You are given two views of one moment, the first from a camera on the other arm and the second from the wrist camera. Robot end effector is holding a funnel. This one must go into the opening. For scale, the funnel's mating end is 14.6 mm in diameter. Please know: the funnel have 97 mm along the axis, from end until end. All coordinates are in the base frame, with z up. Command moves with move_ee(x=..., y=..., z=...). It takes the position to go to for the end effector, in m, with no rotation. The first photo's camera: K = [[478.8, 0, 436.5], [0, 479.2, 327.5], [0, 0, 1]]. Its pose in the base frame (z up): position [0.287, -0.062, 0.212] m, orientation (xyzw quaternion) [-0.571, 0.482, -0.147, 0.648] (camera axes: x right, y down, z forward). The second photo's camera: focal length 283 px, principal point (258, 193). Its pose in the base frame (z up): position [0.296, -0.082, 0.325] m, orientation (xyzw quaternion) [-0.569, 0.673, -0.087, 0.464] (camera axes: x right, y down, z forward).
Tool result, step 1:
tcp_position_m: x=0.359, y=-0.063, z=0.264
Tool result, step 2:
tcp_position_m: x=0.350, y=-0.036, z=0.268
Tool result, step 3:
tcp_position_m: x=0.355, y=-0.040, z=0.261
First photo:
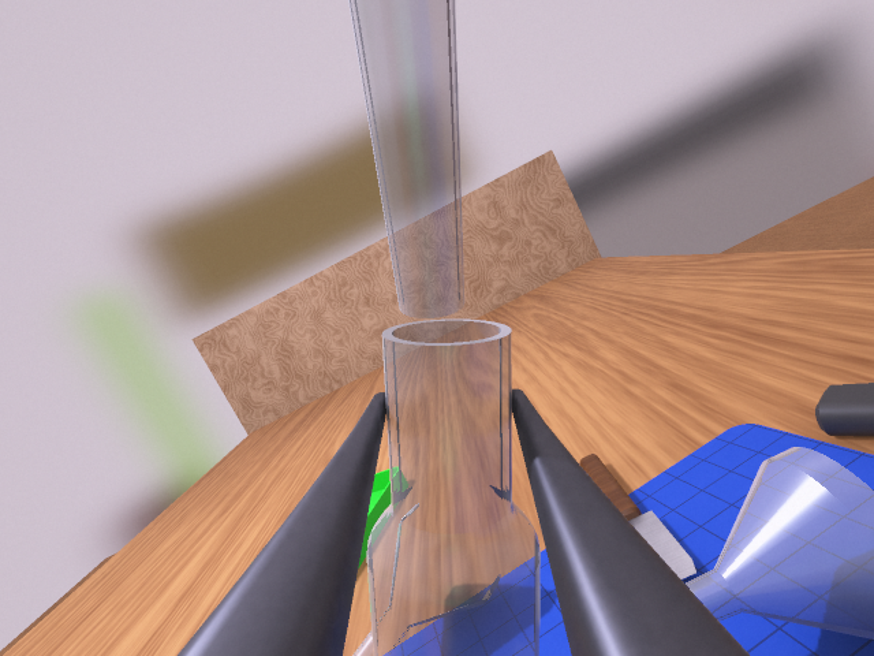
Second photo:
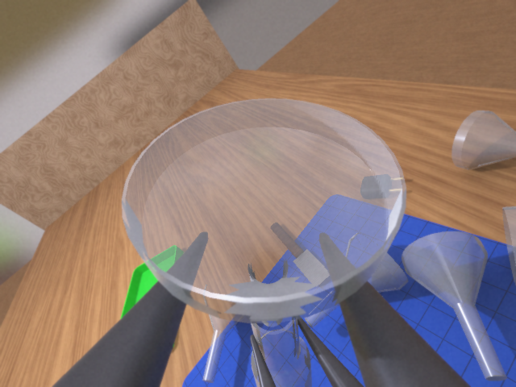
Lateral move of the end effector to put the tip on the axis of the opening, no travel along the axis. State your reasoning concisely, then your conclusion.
Now at x=0.355, y=-0.040, z=0.261
Move by x=0.005, y=0.001, z=-0.001
x: 0.355 + 0.005 = 0.360
y: -0.040 + 0.001 = -0.039
z: 0.261 - 0.001 = 0.260
So: move_ee(x=0.360, y=-0.039, z=0.260)
